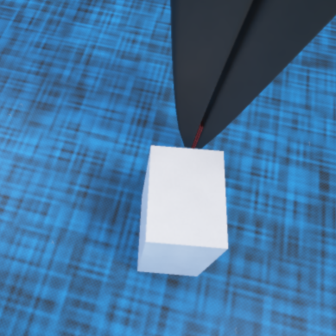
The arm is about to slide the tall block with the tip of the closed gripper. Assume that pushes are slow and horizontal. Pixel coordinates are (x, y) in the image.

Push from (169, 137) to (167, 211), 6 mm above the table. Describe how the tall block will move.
It slides along with almost no turn.
